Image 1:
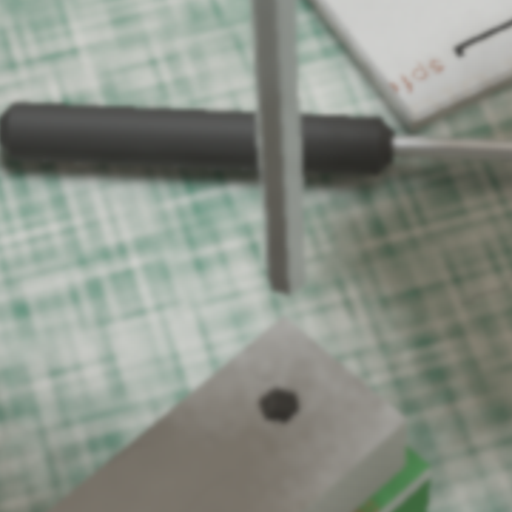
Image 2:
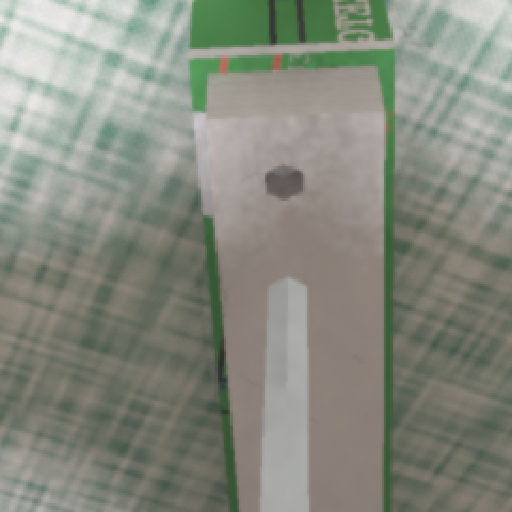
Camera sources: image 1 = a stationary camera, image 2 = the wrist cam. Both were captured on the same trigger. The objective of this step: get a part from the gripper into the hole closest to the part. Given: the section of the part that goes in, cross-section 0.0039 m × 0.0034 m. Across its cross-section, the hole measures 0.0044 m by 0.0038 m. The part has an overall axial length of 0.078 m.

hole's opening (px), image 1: [279, 404]
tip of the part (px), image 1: [285, 280]
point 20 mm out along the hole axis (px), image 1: [273, 292]
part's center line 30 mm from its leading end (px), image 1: [275, 58]
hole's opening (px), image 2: [284, 183]
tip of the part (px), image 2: [287, 293]
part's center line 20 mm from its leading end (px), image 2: [285, 455]
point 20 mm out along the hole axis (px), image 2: [289, 308]
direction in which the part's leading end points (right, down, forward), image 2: [0.02, -0.54, 0.84]
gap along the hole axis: 20 mm
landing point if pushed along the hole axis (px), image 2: [282, 169]
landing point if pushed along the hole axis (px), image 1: [290, 394]
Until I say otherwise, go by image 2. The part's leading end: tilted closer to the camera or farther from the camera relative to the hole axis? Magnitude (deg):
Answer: farther, 1 deg
